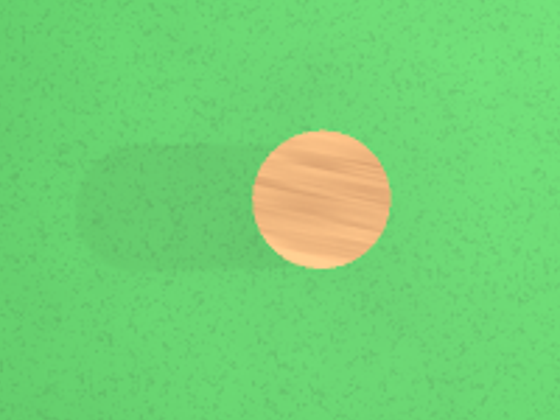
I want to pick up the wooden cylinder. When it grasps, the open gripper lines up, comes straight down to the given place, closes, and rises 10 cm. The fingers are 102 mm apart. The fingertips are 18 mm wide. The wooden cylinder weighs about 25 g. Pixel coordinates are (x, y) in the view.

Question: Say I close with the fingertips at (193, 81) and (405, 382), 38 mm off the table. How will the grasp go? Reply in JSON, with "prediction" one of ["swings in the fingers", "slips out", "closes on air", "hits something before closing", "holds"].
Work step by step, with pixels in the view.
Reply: Way in: clear.
Between the pads: nothing. They close 2 mm short of it.
Answer: {"prediction": "closes on air"}
